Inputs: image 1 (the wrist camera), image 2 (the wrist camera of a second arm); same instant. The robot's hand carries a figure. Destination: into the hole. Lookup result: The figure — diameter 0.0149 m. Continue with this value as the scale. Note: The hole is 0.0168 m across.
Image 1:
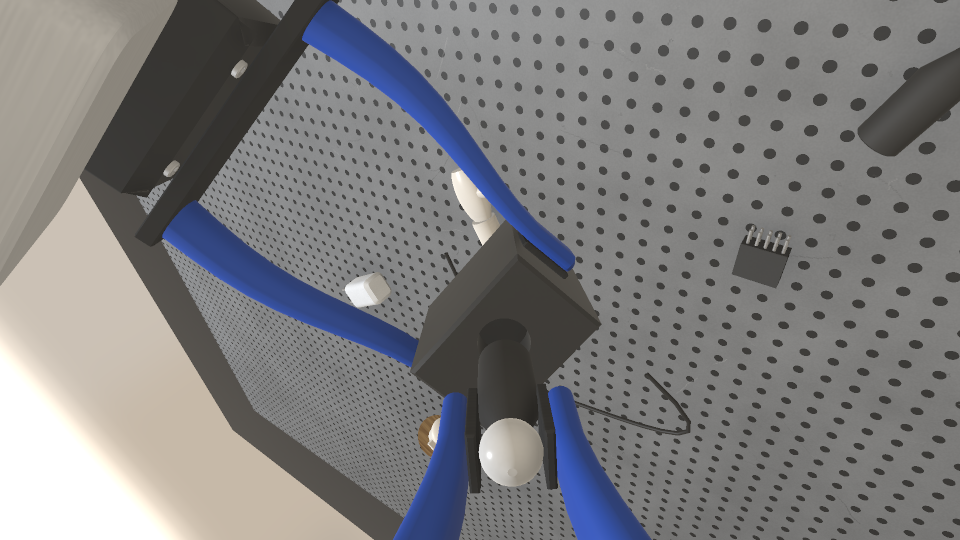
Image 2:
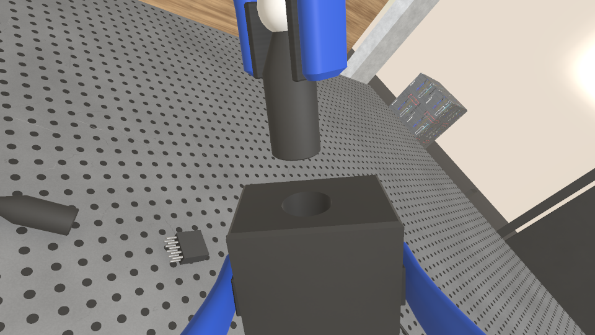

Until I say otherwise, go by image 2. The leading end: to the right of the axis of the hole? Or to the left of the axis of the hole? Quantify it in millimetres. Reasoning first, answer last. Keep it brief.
Leading end at [296, 152], hole at [306, 203]
Gap along the axis ≈ 19.0 mm
Pushed straight in, it lands at [301, 206]
Its miss has a component of 5.7 px left
Scale that way ≈ 3.04 px/mm
Offset = 5.7 / 3.04 = 1.9 mm
Answer: 1.9 mm left

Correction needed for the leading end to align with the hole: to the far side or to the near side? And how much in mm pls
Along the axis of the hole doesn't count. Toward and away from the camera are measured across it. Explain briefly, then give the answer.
Image 2: leading end at [296, 152], hole at [306, 203]
Image 1: leading end at [505, 363], hole at [503, 343]
Let g be the gap along the axis, d the offset away from image 2's camera, and s the offset to the right in image 2
s ≈ -1.9 mm
In image 2 it looks 15.6 mm out along the axis: 0.87 g + 0.49 d = 15.6
In image 1 it looks -0.1 mm across the axis (right is positive): 0.73 d - 0.68 s = -0.1
Solving: g = 19.0 mm, d = -1.9 mm
Answer: 1.9 mm to the far side

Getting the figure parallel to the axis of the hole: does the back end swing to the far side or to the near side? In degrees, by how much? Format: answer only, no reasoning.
0 degrees
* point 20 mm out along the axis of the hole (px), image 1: [506, 373]
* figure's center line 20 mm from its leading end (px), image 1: [507, 400]
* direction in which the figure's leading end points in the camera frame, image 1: [0.01, -0.29, 0.96]
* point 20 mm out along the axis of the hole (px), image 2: [302, 146]
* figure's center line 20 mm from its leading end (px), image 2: [290, 85]
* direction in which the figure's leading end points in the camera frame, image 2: [0.08, 0.92, 0.39]
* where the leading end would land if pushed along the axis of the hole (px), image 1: [503, 335]
